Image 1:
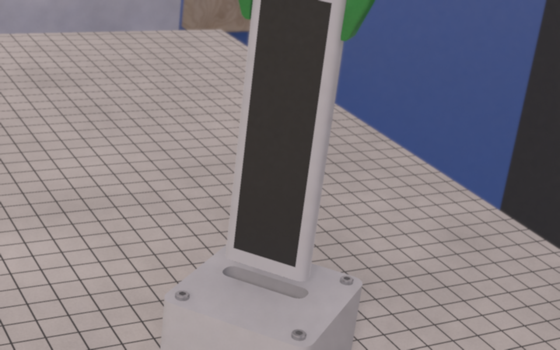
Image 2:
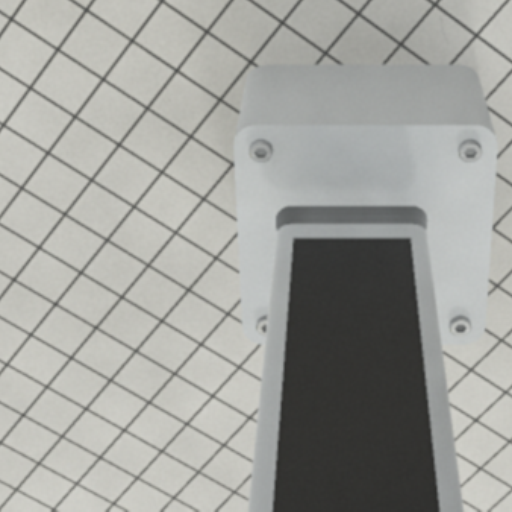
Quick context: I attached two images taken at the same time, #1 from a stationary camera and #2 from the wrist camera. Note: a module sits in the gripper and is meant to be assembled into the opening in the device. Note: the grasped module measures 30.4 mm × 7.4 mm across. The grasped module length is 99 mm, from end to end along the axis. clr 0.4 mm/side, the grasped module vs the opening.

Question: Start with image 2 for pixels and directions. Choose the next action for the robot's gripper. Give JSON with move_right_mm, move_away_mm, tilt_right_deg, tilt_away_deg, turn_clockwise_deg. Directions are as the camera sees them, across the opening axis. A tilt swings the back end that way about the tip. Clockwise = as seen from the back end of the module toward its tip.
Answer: {"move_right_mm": 0.0, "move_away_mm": 0.0, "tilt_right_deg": 0, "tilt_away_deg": 0, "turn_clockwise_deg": 0}
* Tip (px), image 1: (267, 266)
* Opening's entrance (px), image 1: (265, 282)
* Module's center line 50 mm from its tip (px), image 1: (284, 129)
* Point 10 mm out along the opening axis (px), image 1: (268, 256)
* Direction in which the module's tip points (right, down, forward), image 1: [-0.12, 0.92, 0.38]
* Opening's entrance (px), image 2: (351, 222)
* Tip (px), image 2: (351, 239)
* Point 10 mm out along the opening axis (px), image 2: (351, 250)
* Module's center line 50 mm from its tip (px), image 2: (354, 419)
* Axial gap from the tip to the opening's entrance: 6.1 mm
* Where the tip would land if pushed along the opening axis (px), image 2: (351, 222)
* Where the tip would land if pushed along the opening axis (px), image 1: (265, 282)

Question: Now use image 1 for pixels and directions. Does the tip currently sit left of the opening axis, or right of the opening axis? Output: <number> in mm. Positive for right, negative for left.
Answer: 0.0
